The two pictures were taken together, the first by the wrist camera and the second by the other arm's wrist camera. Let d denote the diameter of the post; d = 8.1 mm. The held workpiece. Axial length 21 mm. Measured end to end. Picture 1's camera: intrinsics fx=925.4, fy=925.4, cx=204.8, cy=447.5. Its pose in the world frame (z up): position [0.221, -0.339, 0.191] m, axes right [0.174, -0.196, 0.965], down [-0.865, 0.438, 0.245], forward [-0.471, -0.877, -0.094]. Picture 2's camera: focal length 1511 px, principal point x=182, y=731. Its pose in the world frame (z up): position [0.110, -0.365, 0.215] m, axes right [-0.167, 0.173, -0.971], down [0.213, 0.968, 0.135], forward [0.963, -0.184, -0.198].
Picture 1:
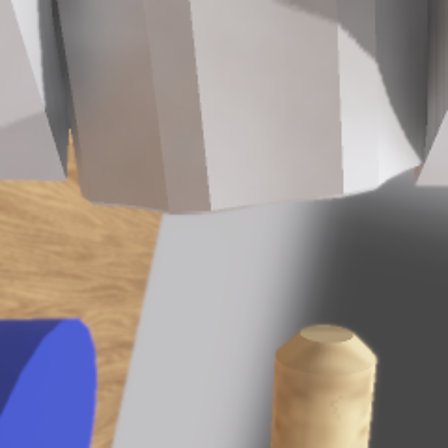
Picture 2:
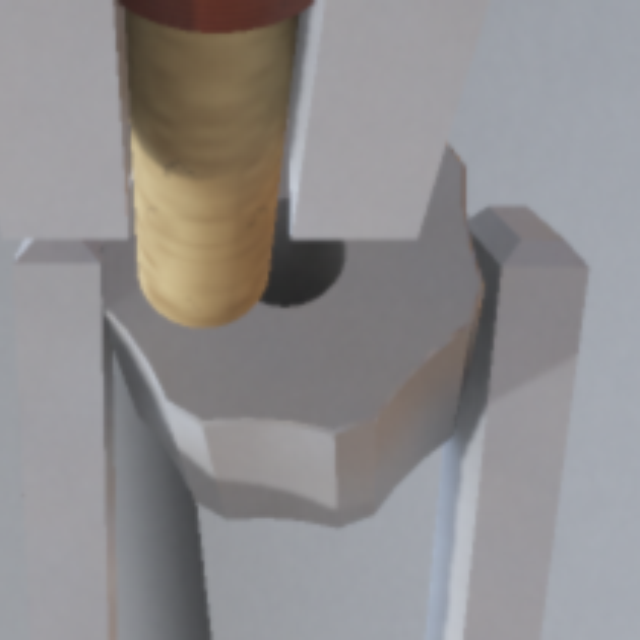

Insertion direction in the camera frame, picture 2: [0.00, -0.19, -0.98]
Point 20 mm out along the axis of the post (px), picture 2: x=199, y=407
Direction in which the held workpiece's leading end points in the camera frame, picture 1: [0.11, 0.89, 0.44]
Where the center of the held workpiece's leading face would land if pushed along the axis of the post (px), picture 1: x=247, y=301
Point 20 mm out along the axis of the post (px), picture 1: x=346, y=64
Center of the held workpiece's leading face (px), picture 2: x=287, y=252
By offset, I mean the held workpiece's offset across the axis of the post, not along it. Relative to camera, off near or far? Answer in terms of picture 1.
Far
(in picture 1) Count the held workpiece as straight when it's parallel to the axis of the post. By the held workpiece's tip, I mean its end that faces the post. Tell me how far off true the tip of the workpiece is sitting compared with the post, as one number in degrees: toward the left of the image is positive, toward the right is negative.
-7°
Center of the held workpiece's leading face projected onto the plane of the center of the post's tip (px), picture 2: x=299, y=167
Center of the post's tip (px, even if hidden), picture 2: x=203, y=282
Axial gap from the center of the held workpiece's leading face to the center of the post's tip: 10.9 mm
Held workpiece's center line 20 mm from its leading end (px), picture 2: x=298, y=369
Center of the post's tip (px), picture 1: x=326, y=333
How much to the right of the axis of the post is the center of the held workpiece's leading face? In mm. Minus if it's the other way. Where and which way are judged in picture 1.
-6.7
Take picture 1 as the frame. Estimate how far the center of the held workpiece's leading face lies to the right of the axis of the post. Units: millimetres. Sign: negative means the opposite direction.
-6.7
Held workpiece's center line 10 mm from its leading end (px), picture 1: x=241, y=43
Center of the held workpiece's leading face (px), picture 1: x=251, y=174
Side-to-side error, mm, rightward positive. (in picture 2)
5.4 mm
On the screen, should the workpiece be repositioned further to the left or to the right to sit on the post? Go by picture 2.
It should be repositioned further to the left.
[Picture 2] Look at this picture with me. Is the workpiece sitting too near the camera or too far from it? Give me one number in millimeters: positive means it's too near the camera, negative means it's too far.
-8.5 mm
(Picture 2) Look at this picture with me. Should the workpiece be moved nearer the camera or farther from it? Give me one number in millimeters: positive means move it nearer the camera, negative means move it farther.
+8.5 mm
